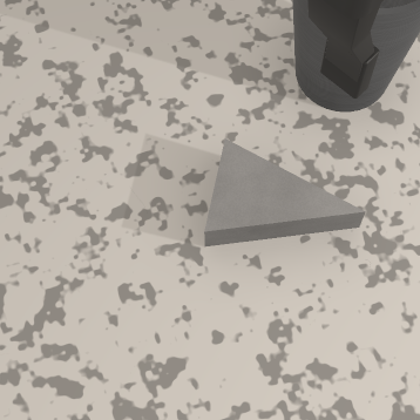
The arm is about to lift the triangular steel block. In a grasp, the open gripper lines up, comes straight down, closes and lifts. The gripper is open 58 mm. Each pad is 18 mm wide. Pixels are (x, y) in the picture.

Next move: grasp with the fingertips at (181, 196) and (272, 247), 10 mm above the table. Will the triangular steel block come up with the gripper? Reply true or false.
false
